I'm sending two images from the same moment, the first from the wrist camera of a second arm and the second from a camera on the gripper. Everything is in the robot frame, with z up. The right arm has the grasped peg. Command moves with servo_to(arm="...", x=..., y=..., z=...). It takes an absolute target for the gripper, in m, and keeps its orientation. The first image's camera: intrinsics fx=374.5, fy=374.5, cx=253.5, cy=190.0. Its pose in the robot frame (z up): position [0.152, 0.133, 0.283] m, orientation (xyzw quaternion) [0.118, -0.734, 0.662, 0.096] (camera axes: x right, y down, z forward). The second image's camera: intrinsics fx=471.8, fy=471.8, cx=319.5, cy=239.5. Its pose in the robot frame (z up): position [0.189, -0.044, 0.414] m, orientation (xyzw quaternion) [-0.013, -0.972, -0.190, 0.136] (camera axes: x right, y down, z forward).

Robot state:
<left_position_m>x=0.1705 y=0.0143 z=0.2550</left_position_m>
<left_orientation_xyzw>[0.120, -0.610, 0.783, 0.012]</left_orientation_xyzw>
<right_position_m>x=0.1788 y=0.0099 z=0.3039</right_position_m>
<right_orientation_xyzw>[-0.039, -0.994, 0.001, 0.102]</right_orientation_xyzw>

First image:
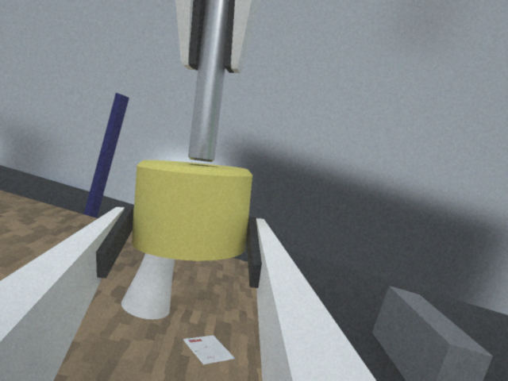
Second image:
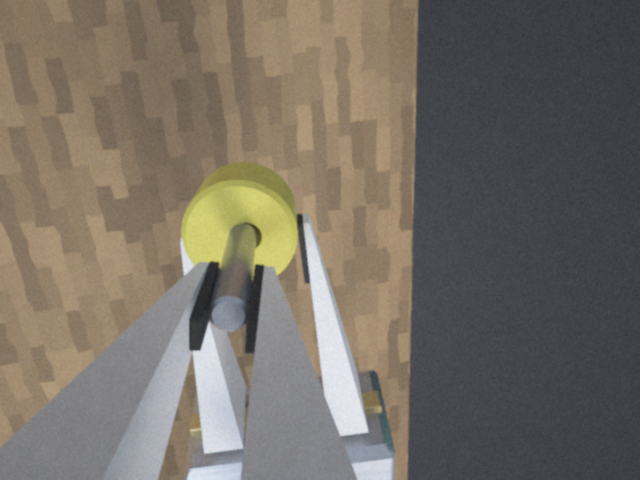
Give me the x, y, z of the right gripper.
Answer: x=0.1788 y=0.0099 z=0.3039
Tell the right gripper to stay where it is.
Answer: servo_to(arm="right", x=0.1788, y=0.0099, z=0.3039)
